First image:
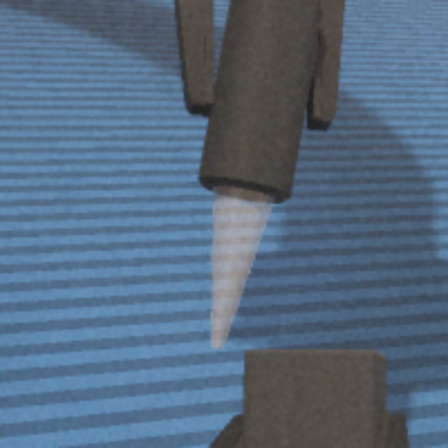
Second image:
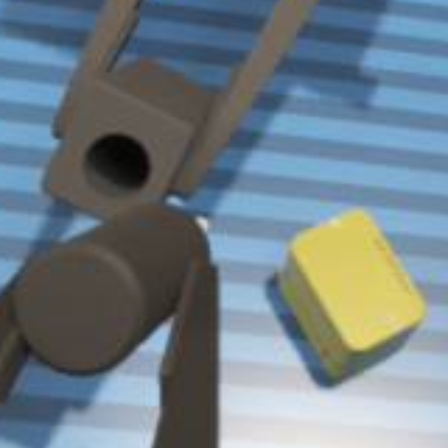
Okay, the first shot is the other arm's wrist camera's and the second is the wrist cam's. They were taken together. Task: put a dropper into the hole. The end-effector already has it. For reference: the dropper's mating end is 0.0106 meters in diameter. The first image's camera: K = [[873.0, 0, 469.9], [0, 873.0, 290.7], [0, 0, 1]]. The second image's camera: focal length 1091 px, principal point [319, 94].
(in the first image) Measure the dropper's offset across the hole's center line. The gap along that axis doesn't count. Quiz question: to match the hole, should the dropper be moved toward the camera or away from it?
Toward it
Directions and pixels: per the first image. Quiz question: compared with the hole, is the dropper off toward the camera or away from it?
Away from it
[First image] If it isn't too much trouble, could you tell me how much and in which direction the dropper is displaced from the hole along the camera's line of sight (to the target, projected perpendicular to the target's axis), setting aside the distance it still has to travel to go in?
6 mm away from the camera
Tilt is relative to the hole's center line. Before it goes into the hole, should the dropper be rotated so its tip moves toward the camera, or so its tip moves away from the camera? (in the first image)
It should be rotated so its tip moves toward the camera.
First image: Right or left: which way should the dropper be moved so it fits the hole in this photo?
right
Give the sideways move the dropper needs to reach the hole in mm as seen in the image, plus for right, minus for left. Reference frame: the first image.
+17 mm
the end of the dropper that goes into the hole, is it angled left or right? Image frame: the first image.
left
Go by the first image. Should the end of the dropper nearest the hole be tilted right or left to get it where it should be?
right
